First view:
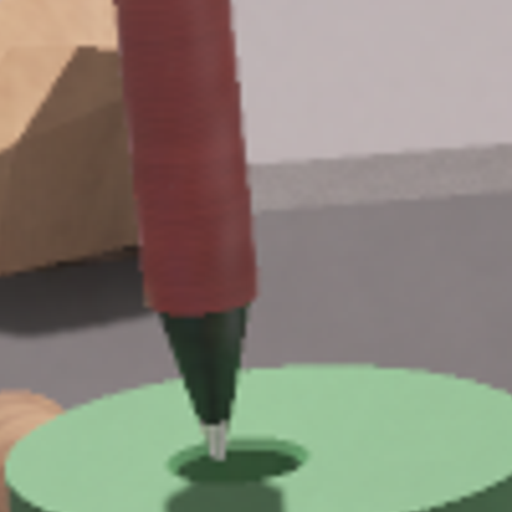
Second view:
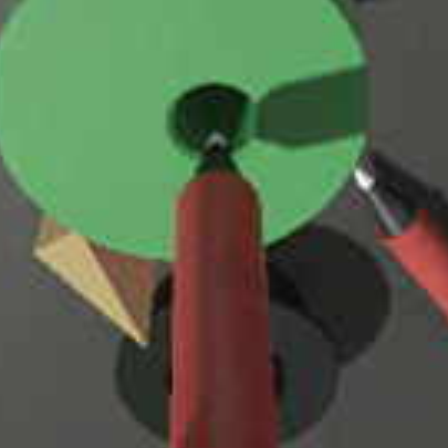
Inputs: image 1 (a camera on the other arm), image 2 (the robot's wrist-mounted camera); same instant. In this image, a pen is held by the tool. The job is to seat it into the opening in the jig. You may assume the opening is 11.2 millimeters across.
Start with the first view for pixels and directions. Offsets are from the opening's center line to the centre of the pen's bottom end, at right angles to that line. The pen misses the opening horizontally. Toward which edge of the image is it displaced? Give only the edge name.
left
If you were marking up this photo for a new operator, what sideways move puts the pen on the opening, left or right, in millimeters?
Right, 2 mm
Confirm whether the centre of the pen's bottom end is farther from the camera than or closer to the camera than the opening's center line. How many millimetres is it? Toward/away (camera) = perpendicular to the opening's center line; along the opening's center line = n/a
0 mm
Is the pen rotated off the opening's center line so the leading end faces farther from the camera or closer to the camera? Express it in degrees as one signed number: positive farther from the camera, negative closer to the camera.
1
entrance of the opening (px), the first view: [237, 460]
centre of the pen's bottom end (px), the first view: [218, 458]
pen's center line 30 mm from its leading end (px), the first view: [185, 132]
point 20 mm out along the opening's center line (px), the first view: [217, 242]
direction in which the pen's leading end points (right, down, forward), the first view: [0.12, 0.97, 0.20]
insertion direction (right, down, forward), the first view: [0.11, 0.98, 0.18]
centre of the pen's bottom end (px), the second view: [216, 135]
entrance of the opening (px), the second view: [215, 124]
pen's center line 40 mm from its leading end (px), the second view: [222, 353]
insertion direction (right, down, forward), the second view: [0.01, -0.60, 0.80]
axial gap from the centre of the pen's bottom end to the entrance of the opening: 0 mm
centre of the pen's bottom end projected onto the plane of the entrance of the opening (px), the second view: [216, 135]
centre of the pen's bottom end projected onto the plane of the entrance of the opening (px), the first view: [218, 460]
